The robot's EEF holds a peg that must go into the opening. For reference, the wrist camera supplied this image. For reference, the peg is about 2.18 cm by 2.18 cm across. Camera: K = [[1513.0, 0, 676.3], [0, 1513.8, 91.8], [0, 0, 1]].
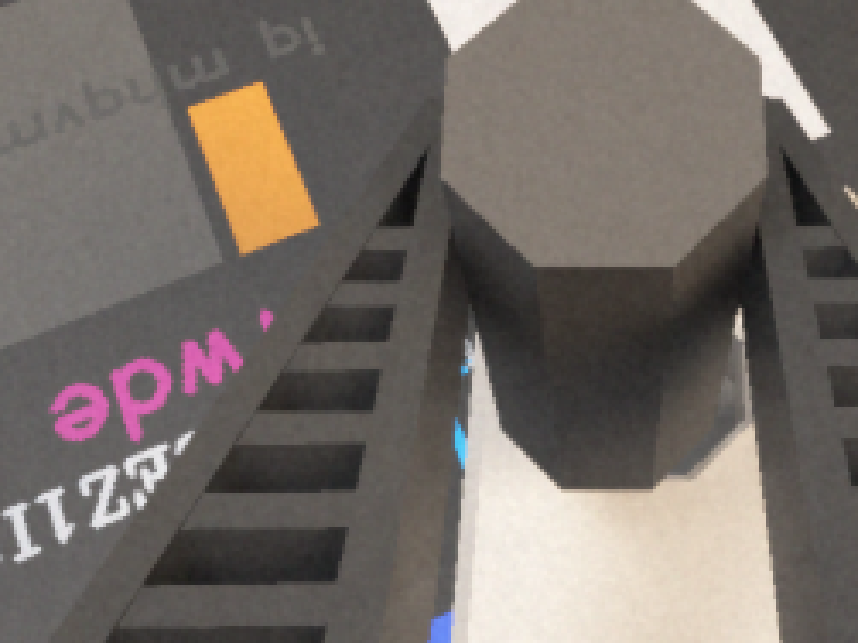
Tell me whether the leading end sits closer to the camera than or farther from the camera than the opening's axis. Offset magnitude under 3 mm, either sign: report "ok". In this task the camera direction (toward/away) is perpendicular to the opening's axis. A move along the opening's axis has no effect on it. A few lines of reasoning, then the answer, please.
Leading end at x=607, y=385, opening at x=647, y=375
Gap along the axis ≈ 13.0 mm
Pushed straight in, it lands at x=606, y=425
Its miss has a component of 52.8 px closer to the camera
Scale that way ≈ 8.59 px/mm
Offset = 52.8 / 8.59 = 6.1 mm
Final answer: closer
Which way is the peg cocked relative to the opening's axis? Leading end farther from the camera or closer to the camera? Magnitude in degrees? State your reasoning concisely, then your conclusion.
Leading end at x=607, y=385
50 mm back along its center line: x=605, y=187
If it were straight, that would be at x=614, y=159
The difference has a component of 28.2 px closer to the camera
At about 11.84 px/mm, that's 28.2 / 11.84 = 2.4 mm
Its rear end leans asin(2.4 / 50) = 3° that way, so its leading end points farther from the camera
Final answer: 3° farther
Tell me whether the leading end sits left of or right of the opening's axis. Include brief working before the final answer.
Leading end at x=607, y=385, opening at x=647, y=375
Gap along the axis ≈ 13.0 mm
Pushed straight in, it lands at x=606, y=425
Its miss has a component of 38.2 px left
Scale that way ≈ 8.9 px/mm
Offset = 38.2 / 8.9 = 4.3 mm
Final answer: left
